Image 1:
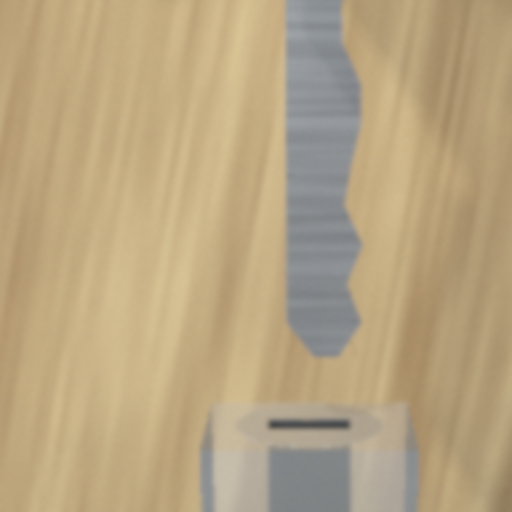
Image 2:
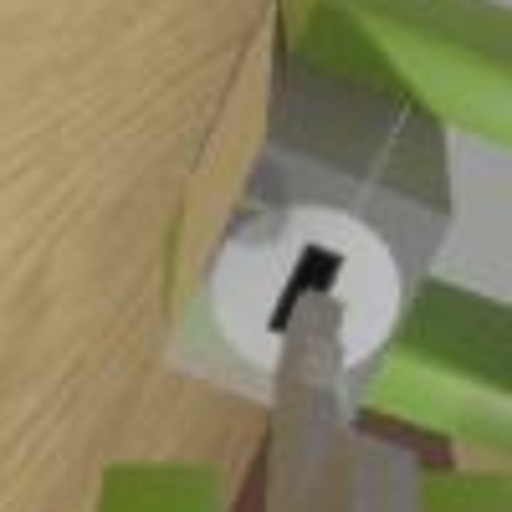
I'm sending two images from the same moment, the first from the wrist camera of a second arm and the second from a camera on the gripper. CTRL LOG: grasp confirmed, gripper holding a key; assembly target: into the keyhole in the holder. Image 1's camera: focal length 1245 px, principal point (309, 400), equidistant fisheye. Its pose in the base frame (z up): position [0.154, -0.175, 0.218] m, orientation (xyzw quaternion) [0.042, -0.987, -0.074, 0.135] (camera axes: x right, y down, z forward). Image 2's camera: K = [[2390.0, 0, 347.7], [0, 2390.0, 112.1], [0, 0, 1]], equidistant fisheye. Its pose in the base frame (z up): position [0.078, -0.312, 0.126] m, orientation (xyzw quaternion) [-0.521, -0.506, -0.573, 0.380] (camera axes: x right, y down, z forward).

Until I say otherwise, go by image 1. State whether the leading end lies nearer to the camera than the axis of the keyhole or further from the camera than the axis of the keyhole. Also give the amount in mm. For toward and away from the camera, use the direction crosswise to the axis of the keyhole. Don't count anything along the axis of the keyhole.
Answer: 0.1 mm further

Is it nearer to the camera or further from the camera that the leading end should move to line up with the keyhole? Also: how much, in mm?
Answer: 0.1 mm nearer

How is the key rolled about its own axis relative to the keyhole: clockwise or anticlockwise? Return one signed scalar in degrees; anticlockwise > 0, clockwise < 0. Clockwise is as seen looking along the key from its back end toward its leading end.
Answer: 3

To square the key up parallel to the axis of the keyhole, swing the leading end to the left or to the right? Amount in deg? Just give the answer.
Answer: 0 degrees

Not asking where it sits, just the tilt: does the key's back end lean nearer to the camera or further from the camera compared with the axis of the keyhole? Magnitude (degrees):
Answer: 0 degrees
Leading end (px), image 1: (325, 354)
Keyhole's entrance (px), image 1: (309, 424)
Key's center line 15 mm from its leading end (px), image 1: (325, 178)
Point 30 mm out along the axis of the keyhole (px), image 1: (309, 72)
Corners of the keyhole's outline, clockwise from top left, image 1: (268, 419), (349, 419), (351, 430), (267, 430)
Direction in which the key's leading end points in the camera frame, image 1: [0.00, 0.96, 0.28]
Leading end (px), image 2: (311, 315)
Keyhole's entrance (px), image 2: (305, 292)
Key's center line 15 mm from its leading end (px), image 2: (308, 423)
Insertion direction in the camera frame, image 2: [0.00, -0.35, 0.94]
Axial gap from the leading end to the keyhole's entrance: 6.3 mm
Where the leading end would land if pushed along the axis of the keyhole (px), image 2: (312, 274)
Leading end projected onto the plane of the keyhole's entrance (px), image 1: (325, 424)
